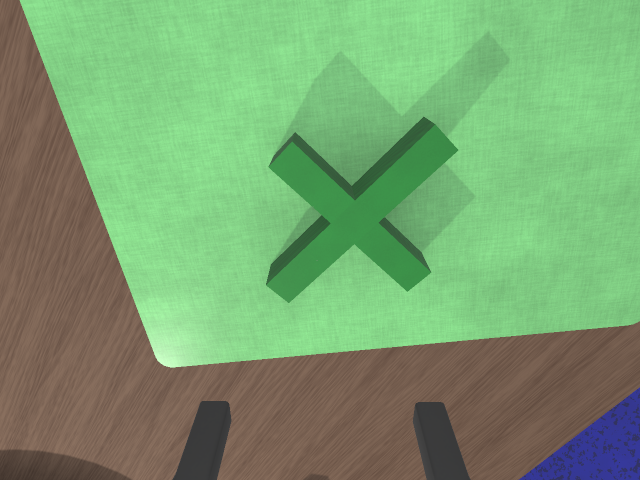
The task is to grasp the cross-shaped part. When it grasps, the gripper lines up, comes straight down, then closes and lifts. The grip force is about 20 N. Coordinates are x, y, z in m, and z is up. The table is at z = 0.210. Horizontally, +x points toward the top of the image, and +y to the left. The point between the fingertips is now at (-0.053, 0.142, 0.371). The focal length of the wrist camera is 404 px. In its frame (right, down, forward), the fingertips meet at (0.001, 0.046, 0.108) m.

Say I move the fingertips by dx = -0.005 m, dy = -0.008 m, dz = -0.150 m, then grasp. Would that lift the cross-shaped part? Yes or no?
No

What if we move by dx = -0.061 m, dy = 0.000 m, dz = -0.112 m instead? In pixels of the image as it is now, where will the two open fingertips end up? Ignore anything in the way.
(280, 330) and (364, 331)

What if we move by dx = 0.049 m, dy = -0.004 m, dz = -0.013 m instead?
(239, 223) and (438, 224)

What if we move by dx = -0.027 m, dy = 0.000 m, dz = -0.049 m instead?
(261, 361) and (382, 362)
